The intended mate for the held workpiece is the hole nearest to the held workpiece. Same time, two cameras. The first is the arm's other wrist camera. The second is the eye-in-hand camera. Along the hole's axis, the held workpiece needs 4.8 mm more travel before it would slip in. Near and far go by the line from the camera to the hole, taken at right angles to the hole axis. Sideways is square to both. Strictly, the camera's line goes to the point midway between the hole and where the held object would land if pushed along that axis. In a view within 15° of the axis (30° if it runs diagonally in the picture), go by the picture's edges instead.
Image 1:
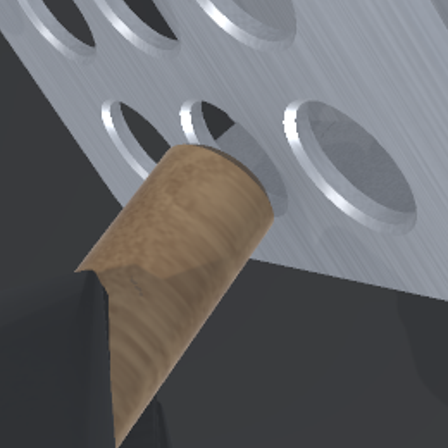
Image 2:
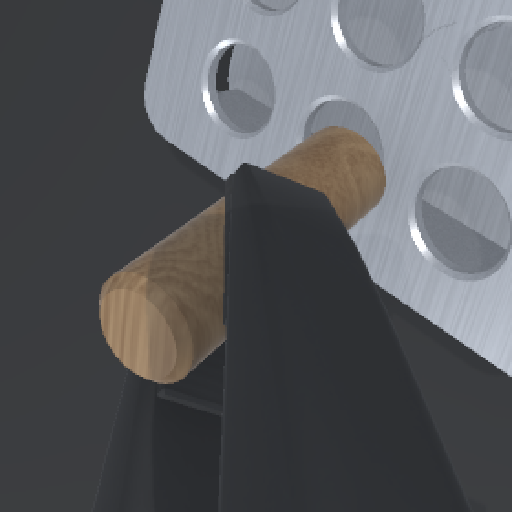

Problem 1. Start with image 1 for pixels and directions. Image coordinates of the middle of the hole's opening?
[232, 158]

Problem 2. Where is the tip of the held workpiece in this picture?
[224, 180]

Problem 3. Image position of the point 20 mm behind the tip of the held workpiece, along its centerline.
[126, 314]

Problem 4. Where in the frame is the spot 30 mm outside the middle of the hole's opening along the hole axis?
[45, 322]

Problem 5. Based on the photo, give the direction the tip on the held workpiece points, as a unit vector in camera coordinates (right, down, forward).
[0.58, -0.69, 0.44]

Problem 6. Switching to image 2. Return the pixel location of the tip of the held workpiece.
[348, 166]

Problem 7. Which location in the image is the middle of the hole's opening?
[338, 149]

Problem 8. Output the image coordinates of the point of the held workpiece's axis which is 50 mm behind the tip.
[138, 333]

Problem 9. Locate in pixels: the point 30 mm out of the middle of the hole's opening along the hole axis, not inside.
[207, 187]

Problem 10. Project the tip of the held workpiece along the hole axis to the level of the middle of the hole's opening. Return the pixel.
[366, 161]

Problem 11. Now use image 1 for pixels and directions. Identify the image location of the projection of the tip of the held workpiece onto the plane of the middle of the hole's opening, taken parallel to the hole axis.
[253, 155]

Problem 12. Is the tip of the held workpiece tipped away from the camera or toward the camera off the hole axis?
away

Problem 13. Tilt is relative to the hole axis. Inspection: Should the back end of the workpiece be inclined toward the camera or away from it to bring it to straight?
The back end should be inclined 7° away from the camera.

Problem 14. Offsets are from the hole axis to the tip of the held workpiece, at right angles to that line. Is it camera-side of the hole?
Yes.

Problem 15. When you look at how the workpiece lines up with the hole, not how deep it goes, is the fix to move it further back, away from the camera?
Yes

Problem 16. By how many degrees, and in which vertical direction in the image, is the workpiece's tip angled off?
11° up

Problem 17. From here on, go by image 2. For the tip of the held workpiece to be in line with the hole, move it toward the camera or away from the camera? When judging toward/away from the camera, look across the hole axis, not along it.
away
